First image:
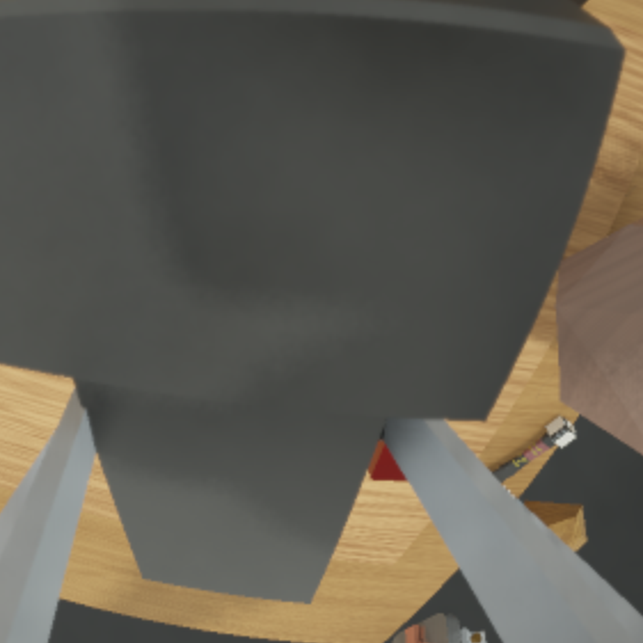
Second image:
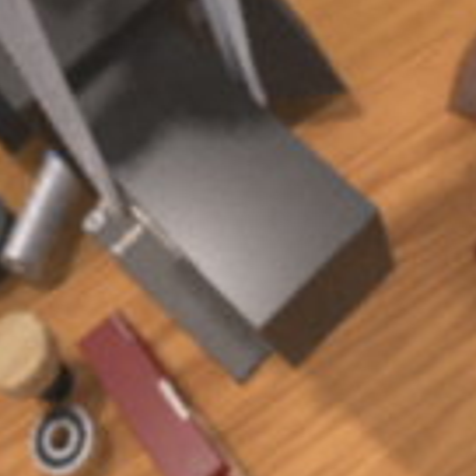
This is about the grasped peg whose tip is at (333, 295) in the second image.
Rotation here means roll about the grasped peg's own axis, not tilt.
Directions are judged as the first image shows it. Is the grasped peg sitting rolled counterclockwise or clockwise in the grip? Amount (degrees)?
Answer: Clockwise, 13°
